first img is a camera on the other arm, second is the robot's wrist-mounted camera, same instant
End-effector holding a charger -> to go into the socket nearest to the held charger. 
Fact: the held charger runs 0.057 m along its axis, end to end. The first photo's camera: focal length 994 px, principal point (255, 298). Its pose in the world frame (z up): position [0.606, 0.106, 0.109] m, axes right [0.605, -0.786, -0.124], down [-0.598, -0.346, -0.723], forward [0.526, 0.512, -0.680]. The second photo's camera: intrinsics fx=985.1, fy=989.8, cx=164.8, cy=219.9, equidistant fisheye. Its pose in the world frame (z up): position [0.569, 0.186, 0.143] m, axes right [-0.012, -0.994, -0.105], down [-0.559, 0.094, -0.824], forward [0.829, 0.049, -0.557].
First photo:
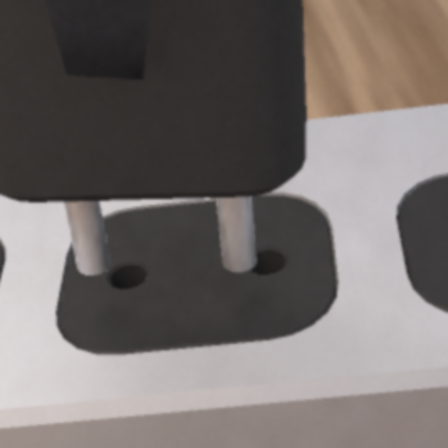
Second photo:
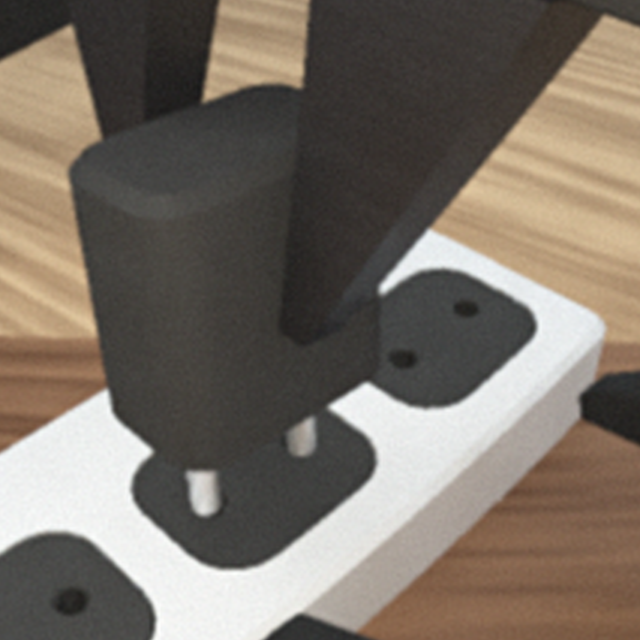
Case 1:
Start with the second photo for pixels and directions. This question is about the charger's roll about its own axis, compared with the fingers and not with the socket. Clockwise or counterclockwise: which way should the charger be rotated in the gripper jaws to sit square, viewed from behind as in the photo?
Counterclockwise
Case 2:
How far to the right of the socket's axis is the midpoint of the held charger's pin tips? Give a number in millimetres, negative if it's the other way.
0.1
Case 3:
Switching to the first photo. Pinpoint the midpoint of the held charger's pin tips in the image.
(166, 266)
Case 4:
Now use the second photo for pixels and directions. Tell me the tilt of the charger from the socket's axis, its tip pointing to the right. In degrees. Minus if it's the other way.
1
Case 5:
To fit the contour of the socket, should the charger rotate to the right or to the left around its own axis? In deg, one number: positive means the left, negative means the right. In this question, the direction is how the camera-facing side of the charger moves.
-3
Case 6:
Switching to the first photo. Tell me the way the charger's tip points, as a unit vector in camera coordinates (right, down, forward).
[0.06, 0.79, 0.61]
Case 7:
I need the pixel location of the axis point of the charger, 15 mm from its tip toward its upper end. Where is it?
(152, 165)
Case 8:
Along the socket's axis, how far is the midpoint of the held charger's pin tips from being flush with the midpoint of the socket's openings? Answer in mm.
4.0 mm
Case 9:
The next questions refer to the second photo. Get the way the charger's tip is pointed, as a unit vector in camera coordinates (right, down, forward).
[0.12, 0.88, 0.45]
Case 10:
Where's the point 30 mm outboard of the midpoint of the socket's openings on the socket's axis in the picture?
(245, 330)
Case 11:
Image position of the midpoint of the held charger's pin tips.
(255, 477)
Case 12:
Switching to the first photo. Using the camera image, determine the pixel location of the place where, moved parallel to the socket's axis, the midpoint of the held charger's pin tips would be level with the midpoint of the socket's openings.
(172, 289)
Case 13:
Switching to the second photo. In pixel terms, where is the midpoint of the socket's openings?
(254, 470)
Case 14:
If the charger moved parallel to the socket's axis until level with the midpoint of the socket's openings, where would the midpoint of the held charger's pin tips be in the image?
(256, 494)
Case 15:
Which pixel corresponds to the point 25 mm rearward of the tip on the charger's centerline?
(243, 346)
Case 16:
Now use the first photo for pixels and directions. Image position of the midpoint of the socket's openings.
(196, 267)
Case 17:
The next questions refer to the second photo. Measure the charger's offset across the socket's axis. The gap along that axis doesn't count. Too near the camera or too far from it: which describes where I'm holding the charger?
Too near the camera.
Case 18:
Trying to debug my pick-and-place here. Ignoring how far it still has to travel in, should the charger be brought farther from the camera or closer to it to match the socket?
Farther
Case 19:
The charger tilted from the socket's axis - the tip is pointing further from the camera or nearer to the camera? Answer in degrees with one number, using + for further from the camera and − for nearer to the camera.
-7
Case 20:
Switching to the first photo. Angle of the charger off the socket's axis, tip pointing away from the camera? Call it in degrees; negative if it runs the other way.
-5
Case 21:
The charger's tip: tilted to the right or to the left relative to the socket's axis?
Left
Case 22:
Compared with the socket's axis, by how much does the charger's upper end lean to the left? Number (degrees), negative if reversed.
-5
